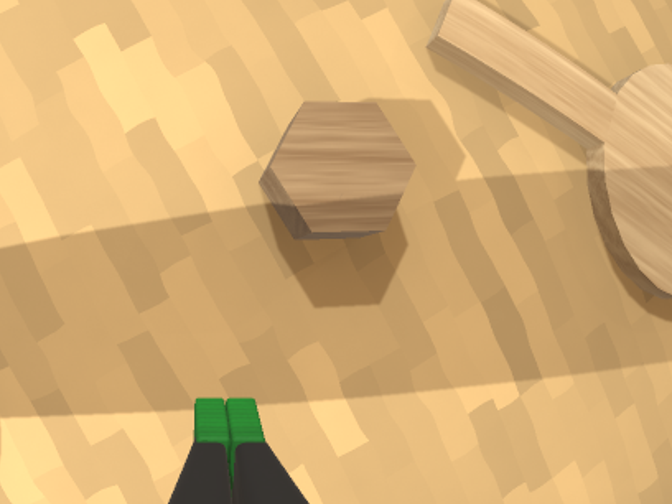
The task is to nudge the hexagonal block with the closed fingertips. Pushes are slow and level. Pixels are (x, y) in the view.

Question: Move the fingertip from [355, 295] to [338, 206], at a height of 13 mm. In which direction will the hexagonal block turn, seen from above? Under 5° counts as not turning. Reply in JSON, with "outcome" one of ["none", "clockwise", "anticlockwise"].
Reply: {"outcome": "none"}
